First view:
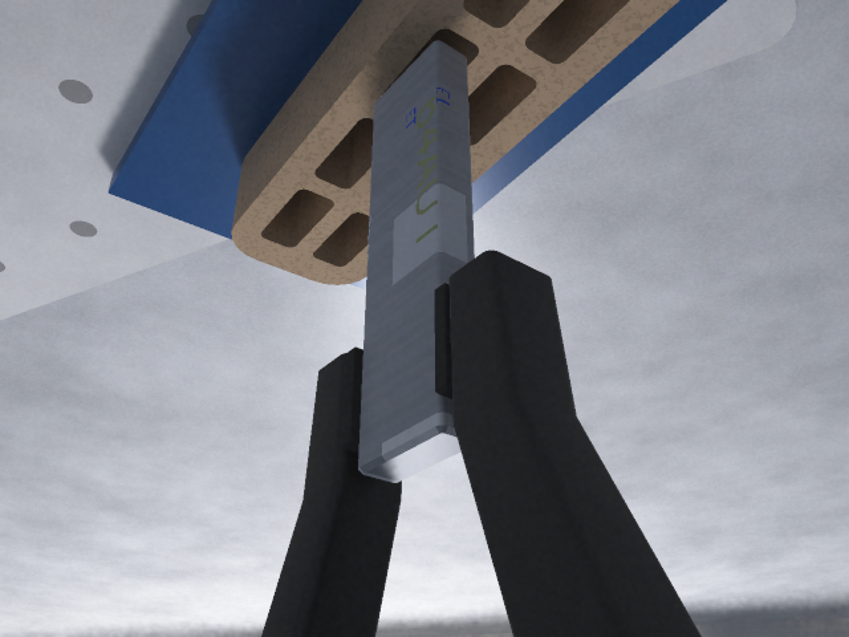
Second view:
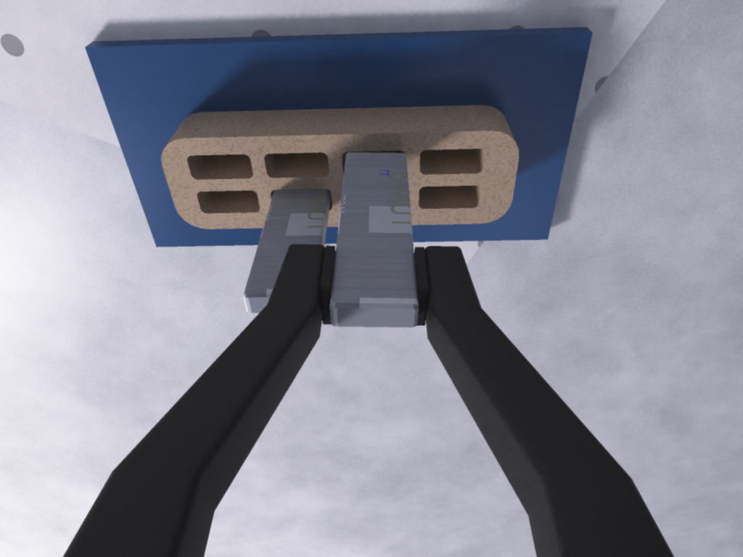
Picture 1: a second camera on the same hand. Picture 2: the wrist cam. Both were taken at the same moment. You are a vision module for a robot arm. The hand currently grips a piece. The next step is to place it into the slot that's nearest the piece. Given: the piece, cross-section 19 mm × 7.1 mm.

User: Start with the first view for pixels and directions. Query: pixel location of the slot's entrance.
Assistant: x=428, y=75
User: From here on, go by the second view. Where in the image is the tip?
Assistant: x=376, y=161
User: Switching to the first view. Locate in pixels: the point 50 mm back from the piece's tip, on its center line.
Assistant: x=418, y=323
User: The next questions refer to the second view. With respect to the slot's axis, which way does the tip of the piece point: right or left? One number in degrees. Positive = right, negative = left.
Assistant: 0
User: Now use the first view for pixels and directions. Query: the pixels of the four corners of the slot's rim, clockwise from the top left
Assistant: x=442, y=24, x=483, y=49, x=415, y=120, x=376, y=100
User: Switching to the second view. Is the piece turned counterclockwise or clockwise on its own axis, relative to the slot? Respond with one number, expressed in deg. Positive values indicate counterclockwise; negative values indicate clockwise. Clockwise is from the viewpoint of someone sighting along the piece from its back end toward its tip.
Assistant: -2
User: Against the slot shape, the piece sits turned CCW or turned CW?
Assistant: CW
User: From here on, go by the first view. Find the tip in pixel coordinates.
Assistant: x=419, y=80
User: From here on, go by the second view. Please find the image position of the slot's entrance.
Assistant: x=374, y=163
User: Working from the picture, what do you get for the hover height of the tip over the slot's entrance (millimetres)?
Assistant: 3.4 mm
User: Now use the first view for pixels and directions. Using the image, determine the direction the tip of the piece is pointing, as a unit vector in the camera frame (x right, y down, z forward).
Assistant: [0.00, -0.85, 0.53]
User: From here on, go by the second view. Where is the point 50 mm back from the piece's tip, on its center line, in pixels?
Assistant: x=374, y=258
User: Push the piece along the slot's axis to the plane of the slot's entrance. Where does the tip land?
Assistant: x=376, y=156
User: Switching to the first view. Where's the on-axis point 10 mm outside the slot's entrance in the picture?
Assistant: x=428, y=115
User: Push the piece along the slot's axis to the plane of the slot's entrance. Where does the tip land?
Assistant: x=419, y=66
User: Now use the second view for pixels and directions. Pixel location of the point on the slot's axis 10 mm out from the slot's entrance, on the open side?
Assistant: x=373, y=179
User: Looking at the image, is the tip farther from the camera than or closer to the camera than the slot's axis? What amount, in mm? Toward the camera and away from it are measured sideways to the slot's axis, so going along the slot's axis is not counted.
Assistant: Closer, 2.5 mm
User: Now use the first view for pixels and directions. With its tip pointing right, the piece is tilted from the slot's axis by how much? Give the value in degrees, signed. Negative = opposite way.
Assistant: 0
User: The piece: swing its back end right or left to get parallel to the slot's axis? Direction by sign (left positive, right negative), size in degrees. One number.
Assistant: 0
